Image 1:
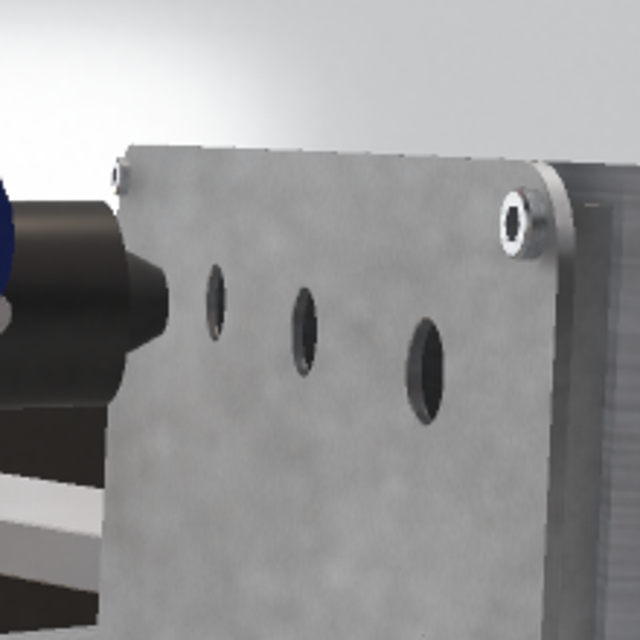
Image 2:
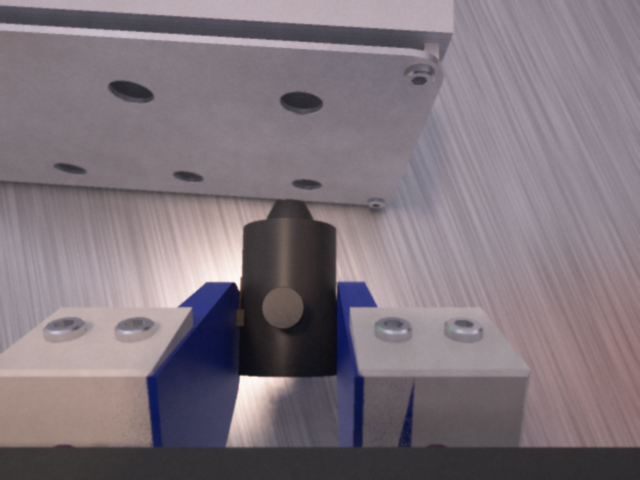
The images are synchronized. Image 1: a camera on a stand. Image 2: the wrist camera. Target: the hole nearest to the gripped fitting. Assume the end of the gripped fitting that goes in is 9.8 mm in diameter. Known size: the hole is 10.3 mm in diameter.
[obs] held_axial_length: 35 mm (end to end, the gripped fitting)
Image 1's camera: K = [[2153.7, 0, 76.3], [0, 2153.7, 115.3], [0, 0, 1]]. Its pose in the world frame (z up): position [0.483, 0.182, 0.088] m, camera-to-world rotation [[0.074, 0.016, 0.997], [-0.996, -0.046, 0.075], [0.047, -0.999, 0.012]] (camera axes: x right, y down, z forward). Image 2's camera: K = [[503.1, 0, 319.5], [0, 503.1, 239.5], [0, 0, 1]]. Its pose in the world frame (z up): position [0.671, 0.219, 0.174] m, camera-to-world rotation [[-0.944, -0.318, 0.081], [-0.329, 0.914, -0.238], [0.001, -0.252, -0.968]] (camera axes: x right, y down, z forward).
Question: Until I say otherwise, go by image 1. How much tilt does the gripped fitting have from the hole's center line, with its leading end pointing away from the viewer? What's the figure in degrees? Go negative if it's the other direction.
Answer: 4
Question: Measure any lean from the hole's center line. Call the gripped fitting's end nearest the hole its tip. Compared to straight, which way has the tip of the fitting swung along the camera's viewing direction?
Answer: Away from the camera
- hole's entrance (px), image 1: [424, 371]
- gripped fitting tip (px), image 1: [158, 301]
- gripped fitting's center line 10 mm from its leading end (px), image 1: [57, 302]
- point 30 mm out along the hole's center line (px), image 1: [124, 363]
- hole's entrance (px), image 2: [301, 103]
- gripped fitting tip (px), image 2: [290, 203]
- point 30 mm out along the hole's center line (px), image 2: [290, 225]
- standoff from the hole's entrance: 26.9 mm
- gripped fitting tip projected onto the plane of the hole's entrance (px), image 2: [300, 90]
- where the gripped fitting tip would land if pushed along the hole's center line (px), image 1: [427, 310]
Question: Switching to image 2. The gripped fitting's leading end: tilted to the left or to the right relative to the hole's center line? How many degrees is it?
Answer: left, 4 deg
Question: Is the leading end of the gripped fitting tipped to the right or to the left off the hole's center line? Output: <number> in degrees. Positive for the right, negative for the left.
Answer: -4
